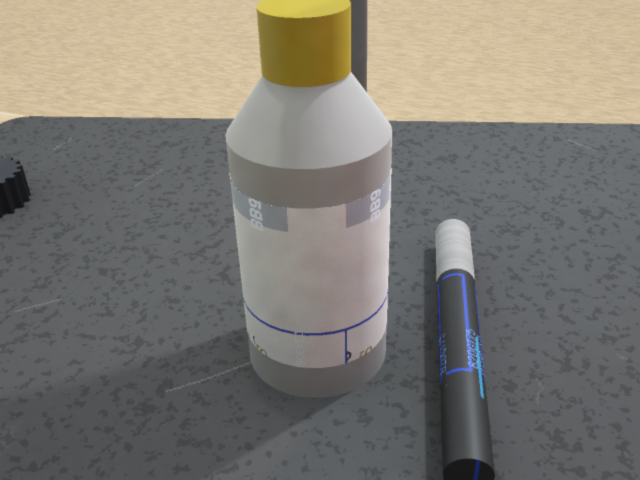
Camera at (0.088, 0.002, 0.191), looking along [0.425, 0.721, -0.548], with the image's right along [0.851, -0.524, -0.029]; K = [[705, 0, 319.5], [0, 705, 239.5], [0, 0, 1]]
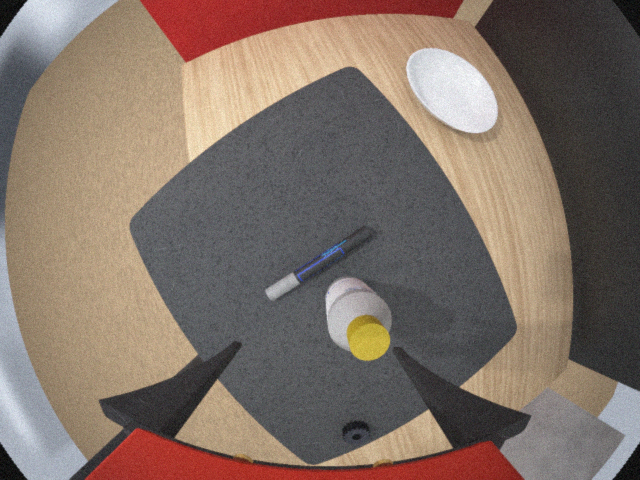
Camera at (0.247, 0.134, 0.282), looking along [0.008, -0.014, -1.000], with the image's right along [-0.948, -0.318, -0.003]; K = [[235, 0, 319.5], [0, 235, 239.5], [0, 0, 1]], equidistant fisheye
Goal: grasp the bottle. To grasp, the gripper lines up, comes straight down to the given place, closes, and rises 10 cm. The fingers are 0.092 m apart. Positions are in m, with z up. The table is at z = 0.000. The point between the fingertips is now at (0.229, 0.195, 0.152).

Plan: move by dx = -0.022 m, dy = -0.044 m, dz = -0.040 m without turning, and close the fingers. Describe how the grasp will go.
The fingers miss it, and close on air.

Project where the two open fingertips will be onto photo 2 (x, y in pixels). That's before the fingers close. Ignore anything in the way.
(301, 280) and (421, 282)

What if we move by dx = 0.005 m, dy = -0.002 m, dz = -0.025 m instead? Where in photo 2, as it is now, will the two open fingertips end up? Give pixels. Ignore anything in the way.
(247, 325) and (377, 330)

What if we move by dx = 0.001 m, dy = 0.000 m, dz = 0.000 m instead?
(239, 343) and (390, 349)

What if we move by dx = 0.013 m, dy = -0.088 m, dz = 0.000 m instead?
(264, 197) and (421, 204)

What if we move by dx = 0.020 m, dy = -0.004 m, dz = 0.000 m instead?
(214, 326) and (365, 336)
